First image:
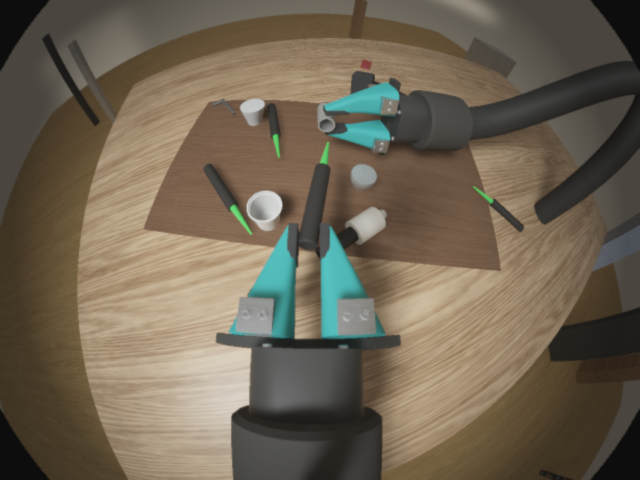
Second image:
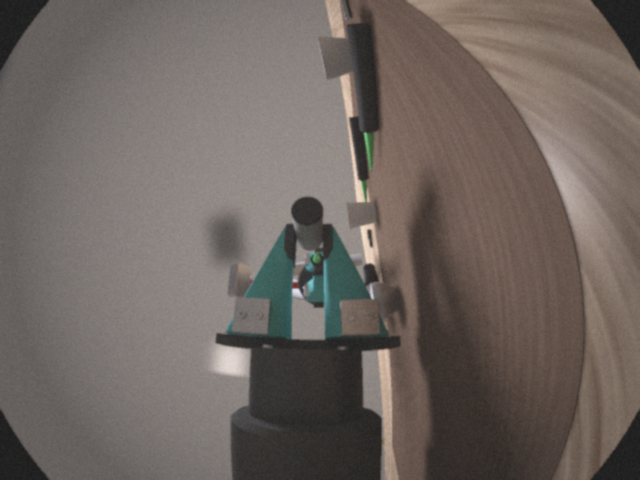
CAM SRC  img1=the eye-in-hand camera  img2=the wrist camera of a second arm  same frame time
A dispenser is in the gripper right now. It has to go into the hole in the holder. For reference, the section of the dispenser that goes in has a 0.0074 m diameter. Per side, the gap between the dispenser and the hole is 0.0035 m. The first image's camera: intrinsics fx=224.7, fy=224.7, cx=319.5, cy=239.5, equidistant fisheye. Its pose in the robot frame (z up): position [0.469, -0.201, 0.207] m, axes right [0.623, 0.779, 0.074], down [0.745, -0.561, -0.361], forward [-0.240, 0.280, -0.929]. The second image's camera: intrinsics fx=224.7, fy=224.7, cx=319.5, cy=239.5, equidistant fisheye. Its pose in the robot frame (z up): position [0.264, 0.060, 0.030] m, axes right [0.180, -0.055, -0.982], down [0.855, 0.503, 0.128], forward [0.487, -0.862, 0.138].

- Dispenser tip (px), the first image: (328, 142)
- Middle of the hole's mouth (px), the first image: (326, 125)
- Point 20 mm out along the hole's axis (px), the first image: (327, 135)
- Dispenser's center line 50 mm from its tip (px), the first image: (320, 178)
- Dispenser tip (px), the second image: (315, 252)
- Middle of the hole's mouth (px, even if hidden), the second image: (310, 239)
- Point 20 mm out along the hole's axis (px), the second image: (311, 248)
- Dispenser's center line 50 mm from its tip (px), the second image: (317, 260)
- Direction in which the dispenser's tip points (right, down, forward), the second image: [-0.01, -0.22, -0.98]
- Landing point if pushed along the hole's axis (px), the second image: (315, 240)
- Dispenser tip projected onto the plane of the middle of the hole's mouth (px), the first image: (327, 128)
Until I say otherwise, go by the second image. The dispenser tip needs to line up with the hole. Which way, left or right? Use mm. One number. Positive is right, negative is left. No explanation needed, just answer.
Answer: -3.5
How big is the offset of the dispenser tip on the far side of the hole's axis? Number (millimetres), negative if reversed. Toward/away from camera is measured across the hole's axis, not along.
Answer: -1.0
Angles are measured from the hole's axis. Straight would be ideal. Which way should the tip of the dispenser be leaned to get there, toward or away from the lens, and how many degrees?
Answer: Away from the lens, 9°
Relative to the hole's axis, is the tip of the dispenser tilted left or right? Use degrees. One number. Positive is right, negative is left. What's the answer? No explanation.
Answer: -1
